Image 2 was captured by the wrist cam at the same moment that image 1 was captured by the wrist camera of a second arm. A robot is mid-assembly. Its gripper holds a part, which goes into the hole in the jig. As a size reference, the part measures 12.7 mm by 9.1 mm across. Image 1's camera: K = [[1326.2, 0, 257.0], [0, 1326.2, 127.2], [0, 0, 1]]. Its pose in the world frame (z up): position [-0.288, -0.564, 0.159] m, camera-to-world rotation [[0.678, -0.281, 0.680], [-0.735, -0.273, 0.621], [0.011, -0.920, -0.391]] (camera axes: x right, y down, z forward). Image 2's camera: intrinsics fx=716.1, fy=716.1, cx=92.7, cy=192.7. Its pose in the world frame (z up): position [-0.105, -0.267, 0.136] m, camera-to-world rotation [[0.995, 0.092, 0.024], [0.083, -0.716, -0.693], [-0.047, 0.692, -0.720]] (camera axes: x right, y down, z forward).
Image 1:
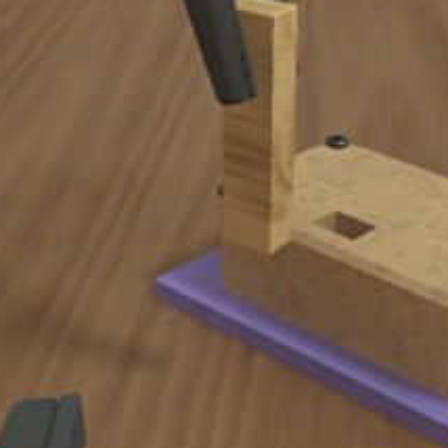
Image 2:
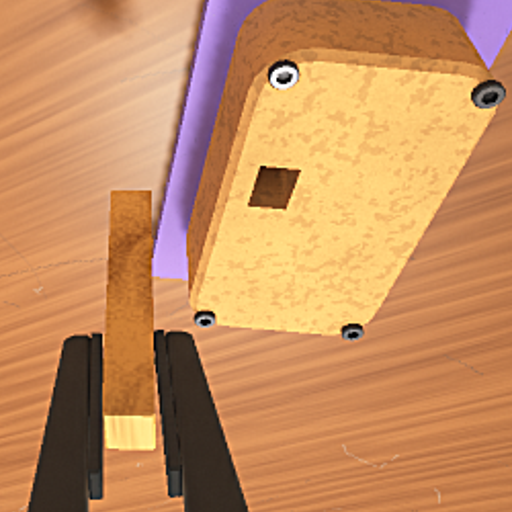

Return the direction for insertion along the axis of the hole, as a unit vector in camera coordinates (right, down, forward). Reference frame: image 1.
[-0.01, 0.92, 0.39]
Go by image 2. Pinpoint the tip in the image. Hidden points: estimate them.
(131, 209)
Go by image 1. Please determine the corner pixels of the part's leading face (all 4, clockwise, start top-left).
(225, 240), (246, 226), (289, 240), (269, 254)
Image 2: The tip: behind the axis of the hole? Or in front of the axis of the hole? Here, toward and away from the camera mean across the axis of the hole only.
in front
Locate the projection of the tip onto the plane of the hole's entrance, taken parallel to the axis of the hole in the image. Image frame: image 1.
(257, 277)
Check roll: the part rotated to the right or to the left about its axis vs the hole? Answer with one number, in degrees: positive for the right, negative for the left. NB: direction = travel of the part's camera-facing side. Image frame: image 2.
-9
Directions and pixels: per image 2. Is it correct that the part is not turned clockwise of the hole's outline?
Yes
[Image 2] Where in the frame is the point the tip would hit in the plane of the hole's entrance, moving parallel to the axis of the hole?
(132, 181)
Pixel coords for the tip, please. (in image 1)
(257, 240)
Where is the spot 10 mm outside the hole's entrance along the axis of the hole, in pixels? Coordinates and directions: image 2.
(279, 218)
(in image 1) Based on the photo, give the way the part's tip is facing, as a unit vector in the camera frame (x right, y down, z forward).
[-0.01, 0.92, 0.39]
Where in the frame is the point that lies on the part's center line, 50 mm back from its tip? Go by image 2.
(129, 403)
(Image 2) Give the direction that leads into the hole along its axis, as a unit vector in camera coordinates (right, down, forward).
[0.05, -0.69, 0.72]
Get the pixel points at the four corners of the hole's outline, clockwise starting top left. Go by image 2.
(260, 165), (301, 169), (286, 209), (247, 206)
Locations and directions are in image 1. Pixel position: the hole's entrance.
(344, 225)
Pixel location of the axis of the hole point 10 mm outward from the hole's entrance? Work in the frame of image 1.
(345, 188)
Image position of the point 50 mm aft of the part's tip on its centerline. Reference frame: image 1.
(260, 30)
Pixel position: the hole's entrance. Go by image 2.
(273, 188)
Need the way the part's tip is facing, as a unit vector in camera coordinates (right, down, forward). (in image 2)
[0.05, -0.69, 0.72]
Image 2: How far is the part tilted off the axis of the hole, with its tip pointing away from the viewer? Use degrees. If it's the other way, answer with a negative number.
0
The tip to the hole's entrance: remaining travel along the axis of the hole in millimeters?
9.4 mm
